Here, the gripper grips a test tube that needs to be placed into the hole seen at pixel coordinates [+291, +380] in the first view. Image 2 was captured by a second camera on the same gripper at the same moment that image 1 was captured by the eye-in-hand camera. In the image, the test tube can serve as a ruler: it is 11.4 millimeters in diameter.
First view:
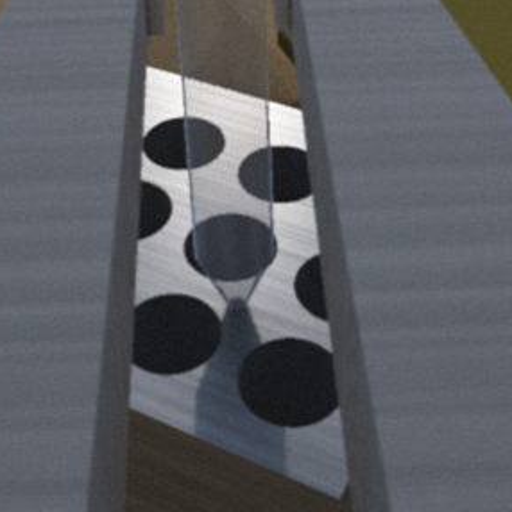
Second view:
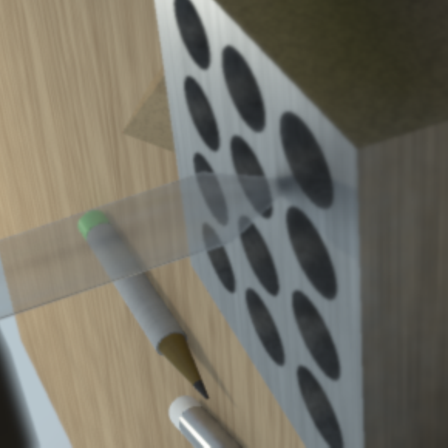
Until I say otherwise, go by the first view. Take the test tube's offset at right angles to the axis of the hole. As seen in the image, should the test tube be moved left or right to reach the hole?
Right
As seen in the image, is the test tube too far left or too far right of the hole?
Too far left
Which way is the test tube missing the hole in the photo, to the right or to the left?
It's missing it to the left.
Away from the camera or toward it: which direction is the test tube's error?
Away from the camera.
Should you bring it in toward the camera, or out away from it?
In toward the camera
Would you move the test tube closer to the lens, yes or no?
Yes
